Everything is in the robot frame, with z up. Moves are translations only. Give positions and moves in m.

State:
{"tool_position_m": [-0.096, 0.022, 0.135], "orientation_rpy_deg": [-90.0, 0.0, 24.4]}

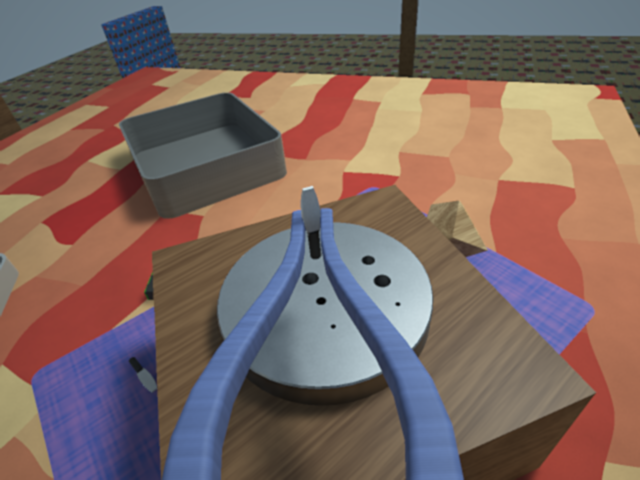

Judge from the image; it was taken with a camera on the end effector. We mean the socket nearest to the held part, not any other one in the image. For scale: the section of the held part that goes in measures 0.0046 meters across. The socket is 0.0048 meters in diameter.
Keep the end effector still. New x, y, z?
[-0.096, 0.022, 0.135]

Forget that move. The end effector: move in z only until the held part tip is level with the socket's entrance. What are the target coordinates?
[-0.096, 0.022, 0.107]
